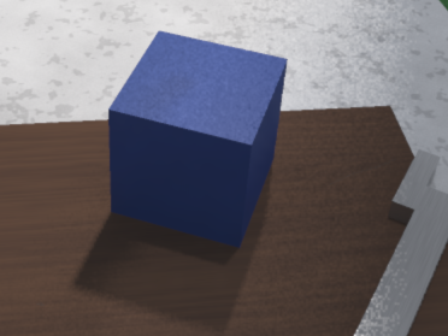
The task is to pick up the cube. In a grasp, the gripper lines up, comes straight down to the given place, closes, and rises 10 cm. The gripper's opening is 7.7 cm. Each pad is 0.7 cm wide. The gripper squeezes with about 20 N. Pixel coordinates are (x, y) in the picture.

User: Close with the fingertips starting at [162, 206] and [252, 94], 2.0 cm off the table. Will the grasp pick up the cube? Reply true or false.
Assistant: true
